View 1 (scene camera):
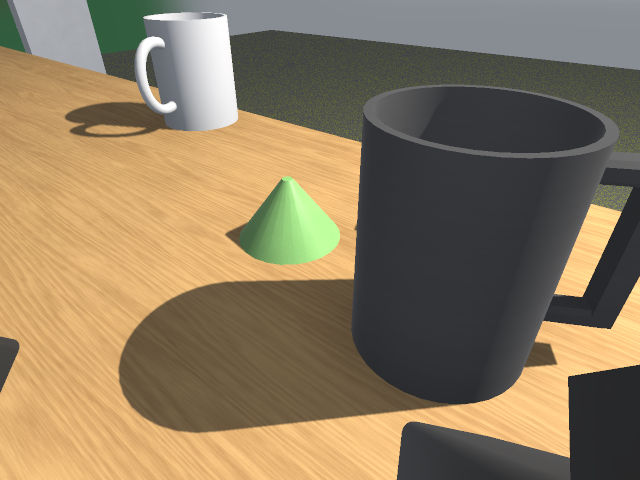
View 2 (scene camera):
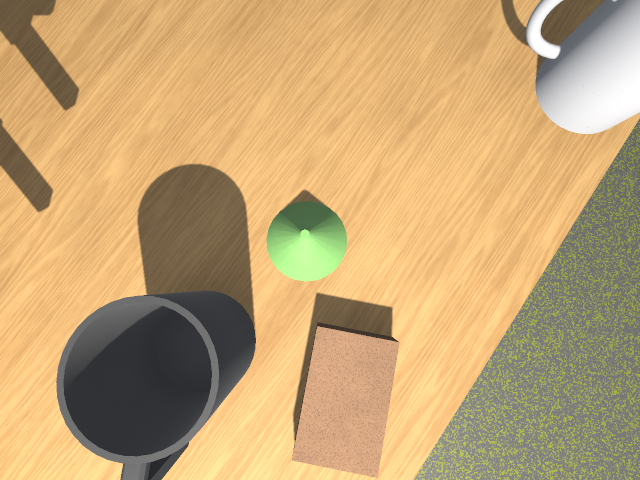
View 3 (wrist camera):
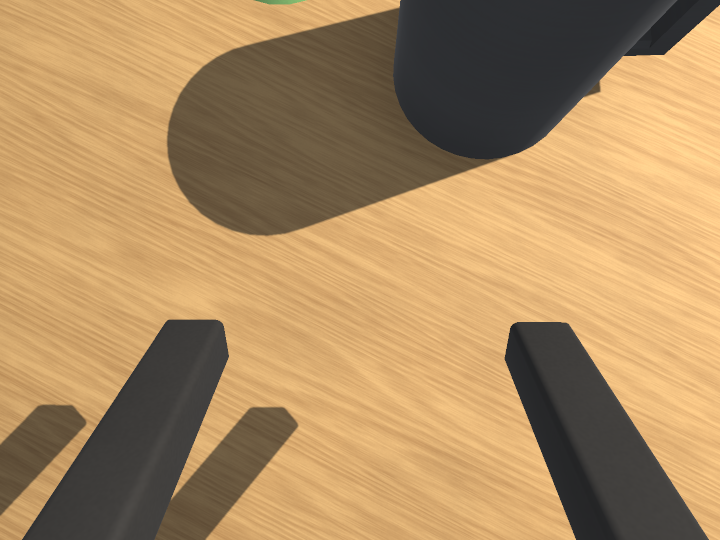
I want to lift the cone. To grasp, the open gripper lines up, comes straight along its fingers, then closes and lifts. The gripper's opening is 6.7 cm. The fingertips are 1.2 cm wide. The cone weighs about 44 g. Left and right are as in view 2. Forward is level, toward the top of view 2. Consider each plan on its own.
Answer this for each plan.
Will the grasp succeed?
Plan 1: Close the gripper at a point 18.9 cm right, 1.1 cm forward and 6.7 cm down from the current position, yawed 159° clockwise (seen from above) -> No
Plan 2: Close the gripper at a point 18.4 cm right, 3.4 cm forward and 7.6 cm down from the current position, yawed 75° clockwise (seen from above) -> No
